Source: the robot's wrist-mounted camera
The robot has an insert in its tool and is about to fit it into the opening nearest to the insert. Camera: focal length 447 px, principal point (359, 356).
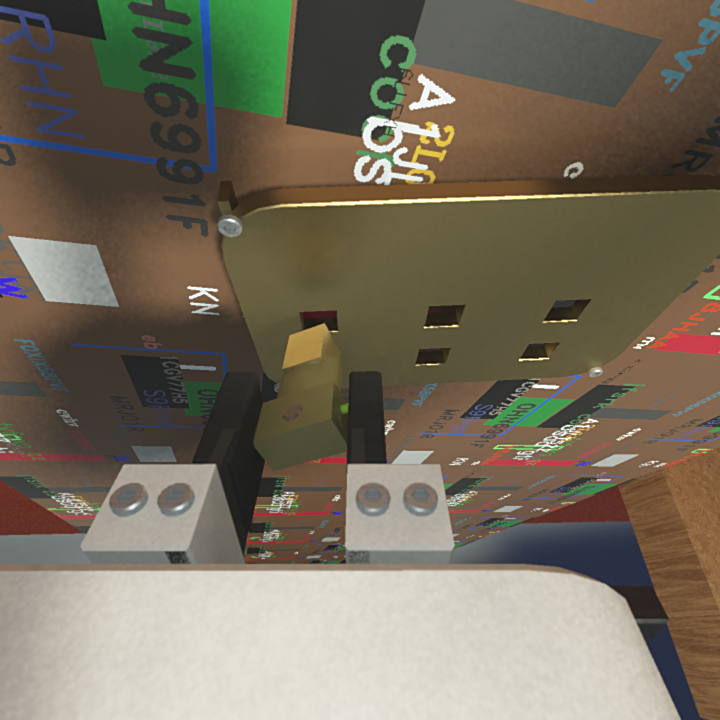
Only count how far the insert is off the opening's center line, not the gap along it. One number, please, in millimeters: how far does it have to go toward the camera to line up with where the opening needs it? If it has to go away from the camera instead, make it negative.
-8.7 mm

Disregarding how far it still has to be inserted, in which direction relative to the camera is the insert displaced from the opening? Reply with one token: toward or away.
toward

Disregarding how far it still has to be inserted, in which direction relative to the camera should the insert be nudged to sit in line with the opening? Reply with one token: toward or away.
away

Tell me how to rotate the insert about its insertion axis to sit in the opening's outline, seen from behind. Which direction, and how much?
Clockwise, 22 degrees

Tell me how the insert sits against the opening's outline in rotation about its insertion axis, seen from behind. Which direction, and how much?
Counterclockwise, 22 degrees

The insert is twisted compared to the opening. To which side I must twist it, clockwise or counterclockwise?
Clockwise

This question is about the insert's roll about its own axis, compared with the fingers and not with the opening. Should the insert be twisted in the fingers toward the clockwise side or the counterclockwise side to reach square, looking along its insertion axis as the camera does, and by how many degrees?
the clockwise side, 22 degrees

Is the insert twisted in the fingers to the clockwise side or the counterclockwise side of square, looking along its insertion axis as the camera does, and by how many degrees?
the counterclockwise side, 22 degrees

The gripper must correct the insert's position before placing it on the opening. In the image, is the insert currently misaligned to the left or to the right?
To the left

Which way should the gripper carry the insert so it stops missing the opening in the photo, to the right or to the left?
It should carry it to the right.

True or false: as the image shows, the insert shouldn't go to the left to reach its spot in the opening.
True

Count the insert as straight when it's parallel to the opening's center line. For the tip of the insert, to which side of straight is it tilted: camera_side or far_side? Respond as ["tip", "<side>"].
["tip", "far_side"]

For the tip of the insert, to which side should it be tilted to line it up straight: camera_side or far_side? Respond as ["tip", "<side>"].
["tip", "camera_side"]

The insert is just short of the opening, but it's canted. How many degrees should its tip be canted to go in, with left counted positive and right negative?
+5°

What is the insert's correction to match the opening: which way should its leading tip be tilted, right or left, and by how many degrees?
Left, 5 degrees
